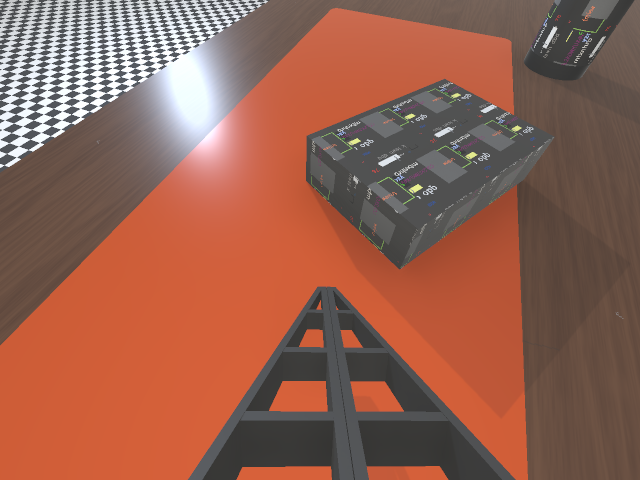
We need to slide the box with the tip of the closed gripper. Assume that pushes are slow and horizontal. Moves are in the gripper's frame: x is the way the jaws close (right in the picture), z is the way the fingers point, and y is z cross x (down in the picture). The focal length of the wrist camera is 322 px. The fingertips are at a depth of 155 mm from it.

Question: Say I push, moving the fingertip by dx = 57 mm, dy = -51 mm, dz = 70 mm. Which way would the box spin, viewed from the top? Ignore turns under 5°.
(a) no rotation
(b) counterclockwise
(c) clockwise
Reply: a

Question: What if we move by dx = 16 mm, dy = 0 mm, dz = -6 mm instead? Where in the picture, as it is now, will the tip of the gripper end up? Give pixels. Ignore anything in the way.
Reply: (360, 297)

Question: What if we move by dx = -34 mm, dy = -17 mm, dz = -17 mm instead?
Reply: (248, 271)
